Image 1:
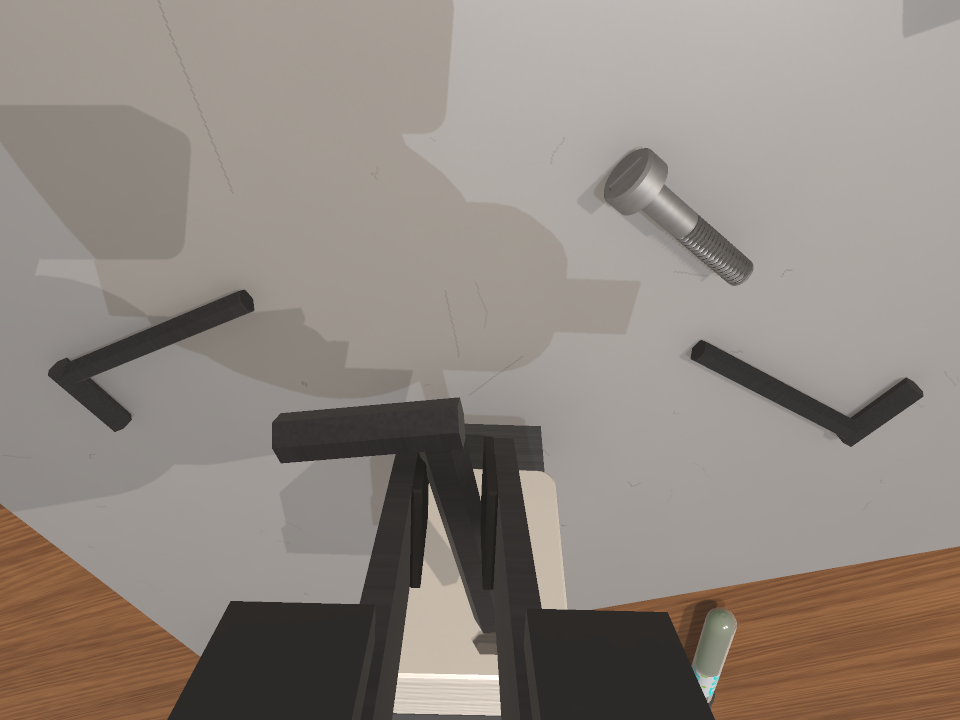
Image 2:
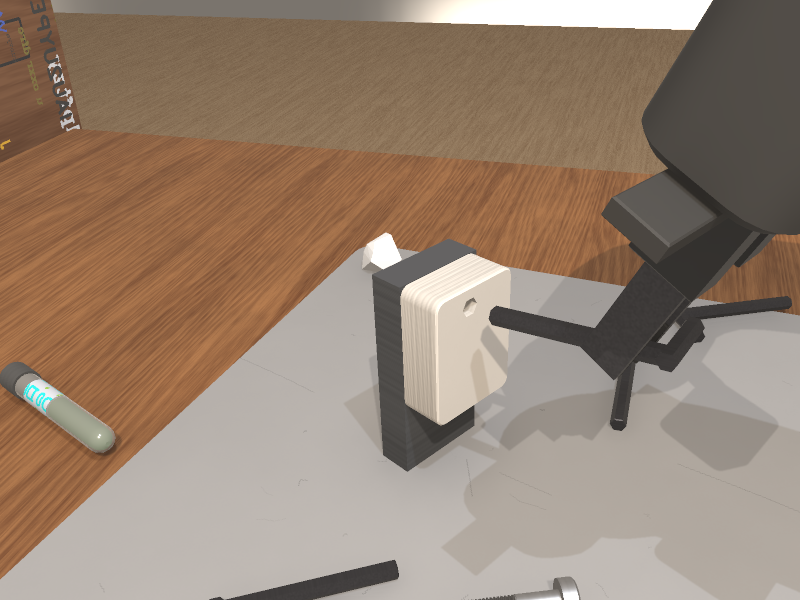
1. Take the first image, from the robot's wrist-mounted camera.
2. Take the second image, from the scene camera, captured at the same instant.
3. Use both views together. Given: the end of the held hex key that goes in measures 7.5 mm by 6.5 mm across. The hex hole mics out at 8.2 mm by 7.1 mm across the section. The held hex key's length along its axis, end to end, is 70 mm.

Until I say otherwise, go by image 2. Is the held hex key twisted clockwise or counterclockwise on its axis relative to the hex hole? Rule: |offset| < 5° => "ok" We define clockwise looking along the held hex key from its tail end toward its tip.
ok

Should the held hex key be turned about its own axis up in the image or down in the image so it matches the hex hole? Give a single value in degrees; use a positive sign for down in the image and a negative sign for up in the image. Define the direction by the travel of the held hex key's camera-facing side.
0
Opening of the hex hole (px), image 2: x=470, y=307

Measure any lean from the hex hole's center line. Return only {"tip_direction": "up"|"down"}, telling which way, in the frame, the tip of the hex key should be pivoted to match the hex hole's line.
{"tip_direction": "up"}
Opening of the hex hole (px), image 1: x=489, y=639

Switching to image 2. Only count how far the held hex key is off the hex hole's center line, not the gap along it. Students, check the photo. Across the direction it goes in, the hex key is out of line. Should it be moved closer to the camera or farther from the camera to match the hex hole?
Farther

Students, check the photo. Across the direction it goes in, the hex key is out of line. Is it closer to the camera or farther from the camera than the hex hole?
Closer
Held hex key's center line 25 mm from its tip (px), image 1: x=475, y=561
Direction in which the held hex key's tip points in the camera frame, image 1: [0.13, 0.68, 0.72]
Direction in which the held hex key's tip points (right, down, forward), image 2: [-0.80, -0.20, 0.56]
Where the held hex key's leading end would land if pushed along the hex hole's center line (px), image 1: x=489, y=644
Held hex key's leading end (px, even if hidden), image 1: x=492, y=618
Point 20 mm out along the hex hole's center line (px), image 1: x=494, y=591
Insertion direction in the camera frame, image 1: [-0.05, 0.74, 0.67]
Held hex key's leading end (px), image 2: x=493, y=315

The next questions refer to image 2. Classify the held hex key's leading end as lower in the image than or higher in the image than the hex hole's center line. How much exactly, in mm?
Higher, 1 mm

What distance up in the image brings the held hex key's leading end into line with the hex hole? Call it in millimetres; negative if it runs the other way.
-1
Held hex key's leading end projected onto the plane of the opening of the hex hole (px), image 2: x=470, y=304

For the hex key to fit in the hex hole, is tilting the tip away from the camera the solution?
Yes
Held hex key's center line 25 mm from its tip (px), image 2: x=554, y=329
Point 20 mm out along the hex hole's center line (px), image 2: x=510, y=326
